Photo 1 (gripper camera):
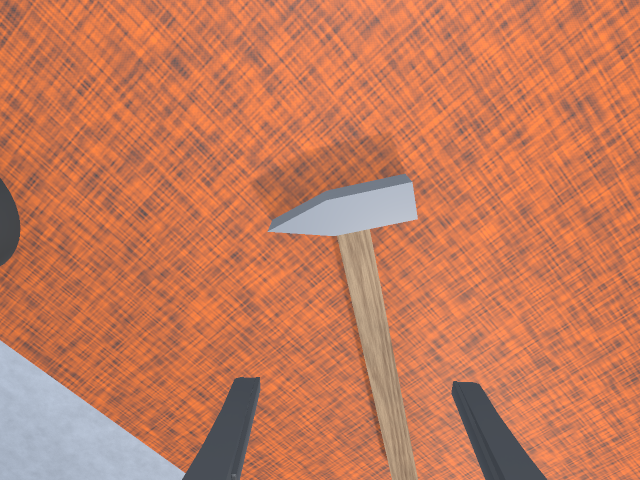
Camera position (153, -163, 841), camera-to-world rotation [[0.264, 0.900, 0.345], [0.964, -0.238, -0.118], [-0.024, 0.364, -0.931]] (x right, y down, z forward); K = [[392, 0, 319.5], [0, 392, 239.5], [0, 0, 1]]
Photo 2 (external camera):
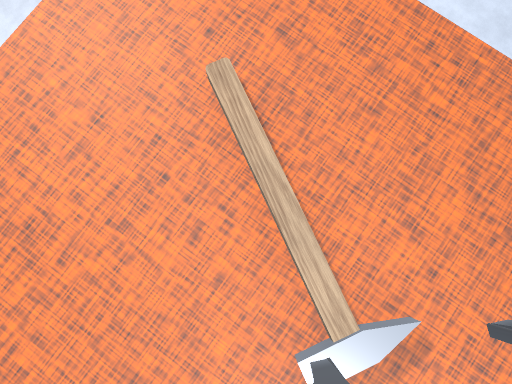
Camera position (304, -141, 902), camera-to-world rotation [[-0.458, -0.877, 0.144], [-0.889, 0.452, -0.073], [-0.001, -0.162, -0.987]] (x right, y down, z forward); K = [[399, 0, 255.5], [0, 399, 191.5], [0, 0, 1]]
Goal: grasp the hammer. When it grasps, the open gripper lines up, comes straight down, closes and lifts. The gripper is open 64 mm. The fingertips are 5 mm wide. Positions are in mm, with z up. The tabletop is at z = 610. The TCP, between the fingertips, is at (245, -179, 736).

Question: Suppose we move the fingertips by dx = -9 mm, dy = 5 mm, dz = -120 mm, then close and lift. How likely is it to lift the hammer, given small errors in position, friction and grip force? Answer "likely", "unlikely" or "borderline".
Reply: borderline

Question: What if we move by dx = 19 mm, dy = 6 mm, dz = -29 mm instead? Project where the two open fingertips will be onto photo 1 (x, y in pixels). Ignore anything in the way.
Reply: (299, 366) and (453, 369)

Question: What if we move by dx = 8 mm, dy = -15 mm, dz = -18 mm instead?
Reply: (239, 374) and (403, 377)

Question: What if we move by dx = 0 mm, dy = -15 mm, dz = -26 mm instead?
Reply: (235, 344) and (394, 347)

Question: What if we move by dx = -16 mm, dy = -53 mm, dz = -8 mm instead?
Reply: (108, 360) and (287, 364)

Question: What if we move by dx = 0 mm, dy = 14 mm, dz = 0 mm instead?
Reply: (300, 374) and (494, 378)

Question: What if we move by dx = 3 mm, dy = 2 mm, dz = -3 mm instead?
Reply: (269, 382) and (456, 386)
